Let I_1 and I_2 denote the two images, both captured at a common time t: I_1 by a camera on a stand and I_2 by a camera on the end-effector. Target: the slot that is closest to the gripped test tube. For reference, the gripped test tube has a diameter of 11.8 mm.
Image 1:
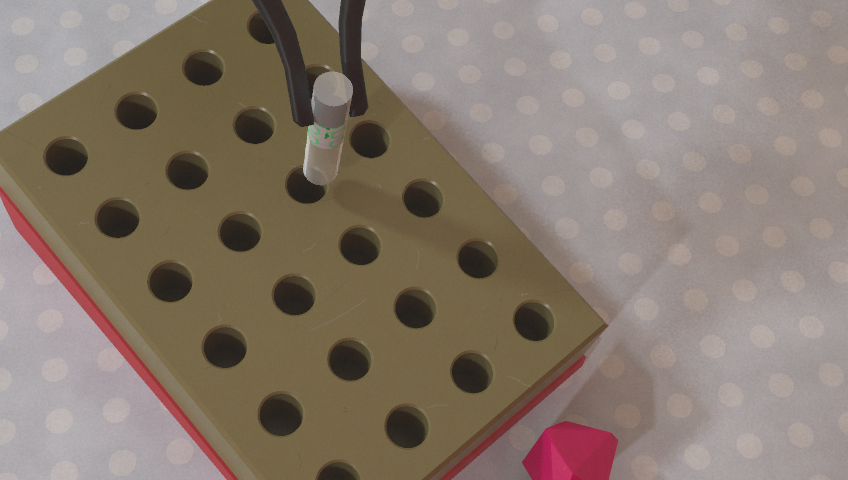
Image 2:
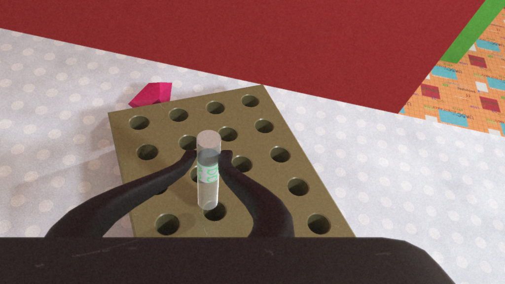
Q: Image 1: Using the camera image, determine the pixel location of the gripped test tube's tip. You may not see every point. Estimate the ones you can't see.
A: (320, 170)
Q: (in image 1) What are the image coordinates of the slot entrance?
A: (307, 184)
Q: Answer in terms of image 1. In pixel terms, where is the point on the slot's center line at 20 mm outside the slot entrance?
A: (310, 158)
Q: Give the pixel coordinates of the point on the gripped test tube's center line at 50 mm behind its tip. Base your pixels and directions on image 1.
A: (331, 99)
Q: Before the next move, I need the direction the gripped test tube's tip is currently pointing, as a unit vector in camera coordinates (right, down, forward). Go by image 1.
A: [-0.14, 0.38, 0.91]
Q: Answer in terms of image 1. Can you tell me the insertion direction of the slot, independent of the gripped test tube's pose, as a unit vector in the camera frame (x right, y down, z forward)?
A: [-0.14, 0.38, 0.91]
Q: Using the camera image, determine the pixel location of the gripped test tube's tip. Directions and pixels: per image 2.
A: (207, 202)
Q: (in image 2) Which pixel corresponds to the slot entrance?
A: (214, 210)
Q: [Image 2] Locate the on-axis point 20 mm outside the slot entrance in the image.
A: (215, 191)
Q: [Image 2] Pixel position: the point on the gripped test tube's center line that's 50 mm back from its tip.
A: (208, 147)
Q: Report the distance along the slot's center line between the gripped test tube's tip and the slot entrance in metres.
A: 0.0085 m
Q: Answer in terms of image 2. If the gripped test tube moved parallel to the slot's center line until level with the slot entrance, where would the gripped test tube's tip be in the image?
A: (207, 209)
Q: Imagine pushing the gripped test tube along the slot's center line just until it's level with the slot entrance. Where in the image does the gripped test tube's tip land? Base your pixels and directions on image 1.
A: (318, 181)
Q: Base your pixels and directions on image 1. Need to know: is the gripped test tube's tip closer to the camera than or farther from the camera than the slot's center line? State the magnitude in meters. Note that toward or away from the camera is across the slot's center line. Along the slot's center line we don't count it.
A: Farther, 0.0018 m
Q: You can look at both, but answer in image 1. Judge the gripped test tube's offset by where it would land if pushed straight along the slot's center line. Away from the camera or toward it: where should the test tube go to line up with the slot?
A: Toward it
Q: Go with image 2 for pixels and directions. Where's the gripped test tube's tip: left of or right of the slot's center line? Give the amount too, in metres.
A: Left, 0.0042 m
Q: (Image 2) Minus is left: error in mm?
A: -4.2 mm
